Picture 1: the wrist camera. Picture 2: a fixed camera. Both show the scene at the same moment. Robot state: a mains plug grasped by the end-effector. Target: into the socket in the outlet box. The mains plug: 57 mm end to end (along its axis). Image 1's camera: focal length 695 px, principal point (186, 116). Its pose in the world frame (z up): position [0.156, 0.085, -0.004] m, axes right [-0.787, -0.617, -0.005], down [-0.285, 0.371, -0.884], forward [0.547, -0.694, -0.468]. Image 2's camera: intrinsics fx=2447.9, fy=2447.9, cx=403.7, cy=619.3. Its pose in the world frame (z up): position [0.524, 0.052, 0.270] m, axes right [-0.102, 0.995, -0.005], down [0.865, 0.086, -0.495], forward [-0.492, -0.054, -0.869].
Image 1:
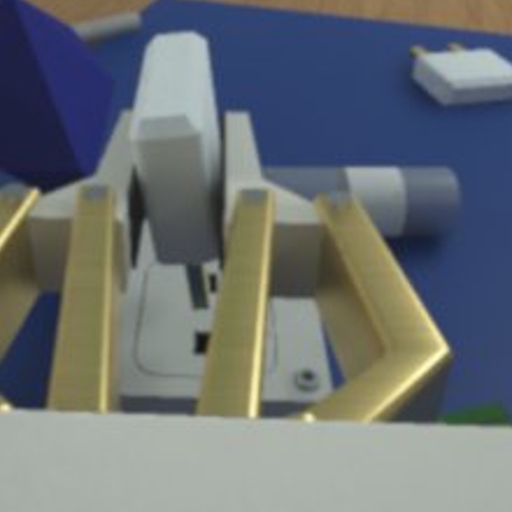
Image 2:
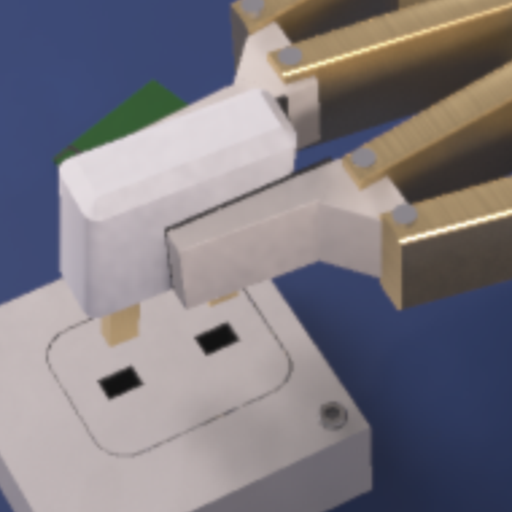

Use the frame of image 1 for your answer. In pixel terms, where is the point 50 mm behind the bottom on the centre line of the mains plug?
(174, 98)
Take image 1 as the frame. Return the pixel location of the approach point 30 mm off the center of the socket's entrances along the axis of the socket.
(207, 219)
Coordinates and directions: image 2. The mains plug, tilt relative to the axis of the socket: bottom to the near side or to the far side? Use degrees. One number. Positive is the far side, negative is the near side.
+5.5
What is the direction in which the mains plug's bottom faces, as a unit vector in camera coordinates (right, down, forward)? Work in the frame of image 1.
[0.13, 0.84, 0.52]
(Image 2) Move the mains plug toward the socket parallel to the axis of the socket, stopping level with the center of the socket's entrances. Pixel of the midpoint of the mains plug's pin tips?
(176, 361)
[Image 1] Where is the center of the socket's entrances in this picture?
(206, 311)
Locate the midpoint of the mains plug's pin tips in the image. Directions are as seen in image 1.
(202, 268)
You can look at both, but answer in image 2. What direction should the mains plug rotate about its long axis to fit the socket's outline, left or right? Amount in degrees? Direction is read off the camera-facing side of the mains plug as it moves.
0.0°
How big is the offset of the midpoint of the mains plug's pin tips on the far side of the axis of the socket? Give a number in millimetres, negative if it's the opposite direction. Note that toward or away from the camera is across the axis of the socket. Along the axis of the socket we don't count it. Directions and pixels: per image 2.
-0.5
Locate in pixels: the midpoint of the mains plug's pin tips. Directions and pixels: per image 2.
(169, 315)
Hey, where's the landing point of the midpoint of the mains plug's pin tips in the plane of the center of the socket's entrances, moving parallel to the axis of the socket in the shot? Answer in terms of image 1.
(202, 314)
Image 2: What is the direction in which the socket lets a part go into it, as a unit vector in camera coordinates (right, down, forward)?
[0.00, 0.49, 0.87]
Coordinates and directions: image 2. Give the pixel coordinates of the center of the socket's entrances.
(169, 360)
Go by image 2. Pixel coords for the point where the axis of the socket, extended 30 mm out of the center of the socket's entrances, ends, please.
(155, 269)
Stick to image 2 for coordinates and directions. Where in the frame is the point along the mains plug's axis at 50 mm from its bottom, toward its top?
(178, 165)
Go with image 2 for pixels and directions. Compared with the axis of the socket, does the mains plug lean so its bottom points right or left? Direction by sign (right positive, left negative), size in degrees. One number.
-6.2
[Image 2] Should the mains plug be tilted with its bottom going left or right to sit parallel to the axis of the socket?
Right
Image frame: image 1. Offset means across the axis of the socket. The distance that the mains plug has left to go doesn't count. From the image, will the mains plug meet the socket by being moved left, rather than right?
No
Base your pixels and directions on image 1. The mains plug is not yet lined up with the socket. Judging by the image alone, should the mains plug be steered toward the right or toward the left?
Toward the right
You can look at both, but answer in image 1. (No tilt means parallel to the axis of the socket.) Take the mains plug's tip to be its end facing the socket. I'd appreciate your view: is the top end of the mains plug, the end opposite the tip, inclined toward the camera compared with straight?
Yes
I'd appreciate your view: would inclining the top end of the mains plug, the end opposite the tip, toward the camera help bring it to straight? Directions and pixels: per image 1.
No
